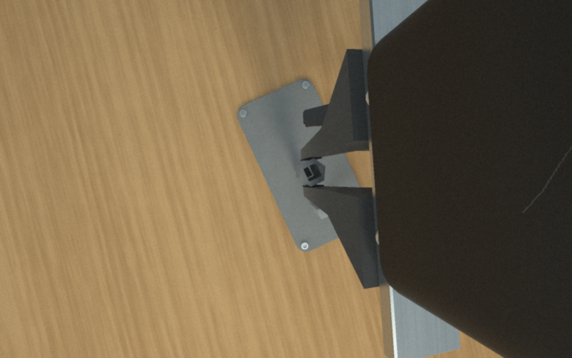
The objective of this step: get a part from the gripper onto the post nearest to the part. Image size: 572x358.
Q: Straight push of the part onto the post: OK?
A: Yes. It's lined up and straight, so slide it straight on.
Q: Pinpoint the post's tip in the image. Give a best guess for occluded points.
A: (305, 173)
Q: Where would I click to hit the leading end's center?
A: (306, 172)
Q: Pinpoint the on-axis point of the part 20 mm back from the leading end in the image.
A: (309, 172)
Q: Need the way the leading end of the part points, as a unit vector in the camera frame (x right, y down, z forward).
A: [-0.03, 0.00, 1.00]
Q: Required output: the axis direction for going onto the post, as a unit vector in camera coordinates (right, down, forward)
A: [-0.03, 0.00, 1.00]
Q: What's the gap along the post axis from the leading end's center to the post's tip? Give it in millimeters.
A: Unclear when looking along the axis: probably 0 to 9 mm. A side view would settle it.
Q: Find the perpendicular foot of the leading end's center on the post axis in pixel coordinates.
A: (306, 173)
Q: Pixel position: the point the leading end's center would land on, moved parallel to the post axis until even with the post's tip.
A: (306, 172)
